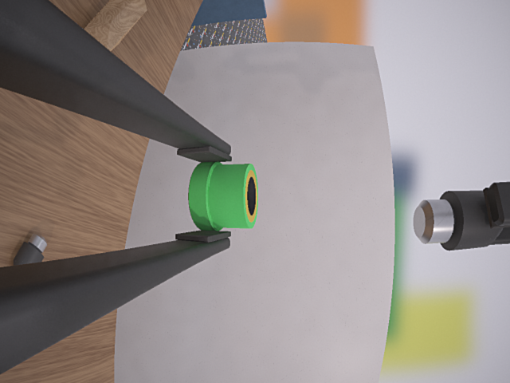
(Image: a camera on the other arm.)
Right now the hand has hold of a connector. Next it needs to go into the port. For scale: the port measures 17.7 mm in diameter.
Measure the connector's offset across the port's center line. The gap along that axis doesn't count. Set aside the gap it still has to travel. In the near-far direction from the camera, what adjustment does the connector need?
Move it farther from the camera.

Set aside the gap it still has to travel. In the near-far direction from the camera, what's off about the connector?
It's too near the camera.

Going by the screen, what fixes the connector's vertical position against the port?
Bring it higher

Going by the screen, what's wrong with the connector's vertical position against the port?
It's low
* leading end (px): [418, 222]
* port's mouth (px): [251, 196]
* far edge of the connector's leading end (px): [413, 221]
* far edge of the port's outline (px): [255, 197]
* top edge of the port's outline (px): [251, 176]
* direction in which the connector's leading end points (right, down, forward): [-0.98, 0.01, 0.20]
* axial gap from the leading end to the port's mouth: 69.5 mm
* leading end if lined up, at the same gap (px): [404, 195]
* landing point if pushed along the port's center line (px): [241, 223]
